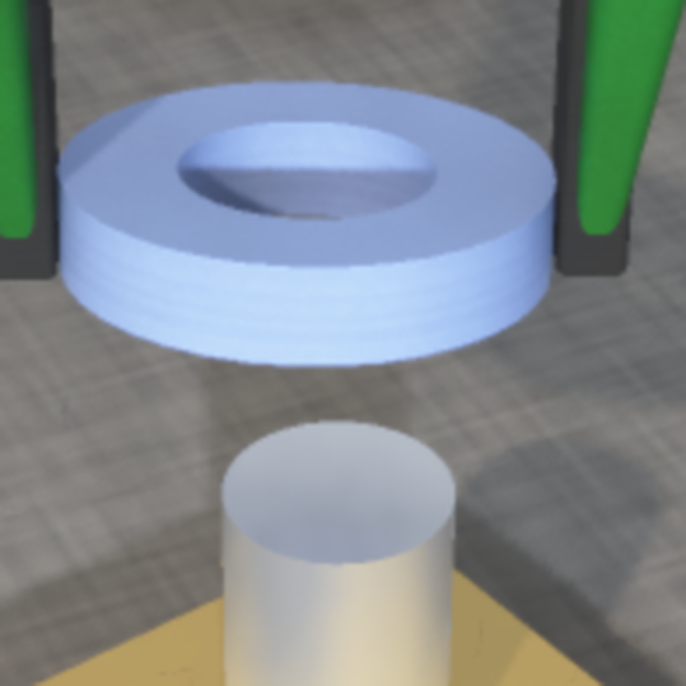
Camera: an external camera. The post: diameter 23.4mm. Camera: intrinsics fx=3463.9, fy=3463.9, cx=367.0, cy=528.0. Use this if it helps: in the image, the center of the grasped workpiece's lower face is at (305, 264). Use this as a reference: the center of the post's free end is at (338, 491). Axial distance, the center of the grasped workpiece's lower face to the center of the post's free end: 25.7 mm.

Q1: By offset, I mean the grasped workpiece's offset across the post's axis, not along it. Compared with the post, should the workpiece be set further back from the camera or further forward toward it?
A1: Further forward
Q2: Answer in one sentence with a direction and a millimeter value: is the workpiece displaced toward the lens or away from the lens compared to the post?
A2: It is displaced 2.3 mm away from the lens.
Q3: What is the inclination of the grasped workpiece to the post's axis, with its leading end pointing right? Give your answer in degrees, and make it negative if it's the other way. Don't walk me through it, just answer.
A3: -1
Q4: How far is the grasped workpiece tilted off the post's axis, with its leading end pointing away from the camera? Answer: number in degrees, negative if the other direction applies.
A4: -11
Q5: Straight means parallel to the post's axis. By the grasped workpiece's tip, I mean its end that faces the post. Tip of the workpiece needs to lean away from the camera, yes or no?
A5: Yes
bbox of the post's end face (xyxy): [221, 421, 455, 564]
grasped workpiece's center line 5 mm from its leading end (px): (306, 215)
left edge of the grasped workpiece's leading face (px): (60, 258)
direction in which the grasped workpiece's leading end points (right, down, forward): [-0.03, 0.89, 0.46]
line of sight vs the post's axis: 52 degrees
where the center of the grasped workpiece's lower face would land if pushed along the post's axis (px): (304, 476)
